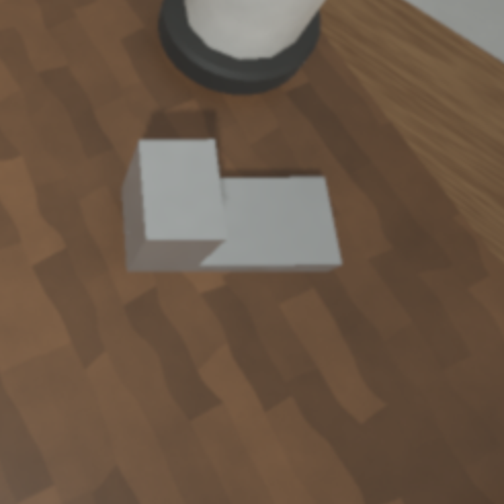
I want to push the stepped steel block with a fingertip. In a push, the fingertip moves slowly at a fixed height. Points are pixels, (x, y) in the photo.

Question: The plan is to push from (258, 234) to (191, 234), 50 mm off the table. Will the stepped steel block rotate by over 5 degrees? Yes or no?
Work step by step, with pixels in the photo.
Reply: In the photo, it goes mostly left.
The center of mass is at (198, 215). Projected to the push's height, it's at (212, 197).
The push's line passes below the center of mass.
Pushing left, below the center of mass, turns it clockwise.
Answer: Yes
